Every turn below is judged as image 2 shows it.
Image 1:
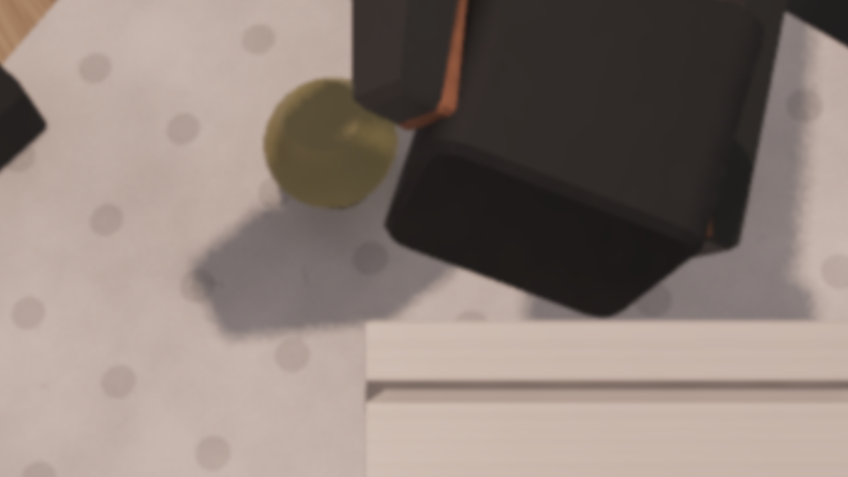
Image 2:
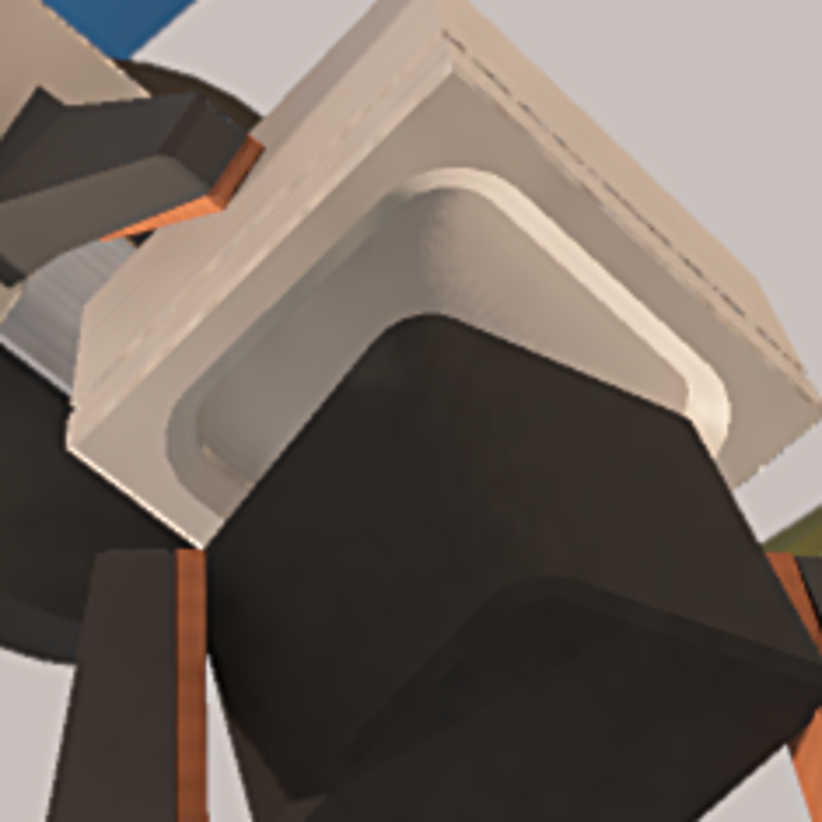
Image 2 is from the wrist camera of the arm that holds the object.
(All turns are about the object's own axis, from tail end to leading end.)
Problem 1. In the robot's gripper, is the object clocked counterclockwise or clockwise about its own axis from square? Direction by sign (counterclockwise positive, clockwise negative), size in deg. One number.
-32.0
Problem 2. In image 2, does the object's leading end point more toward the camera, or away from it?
Away
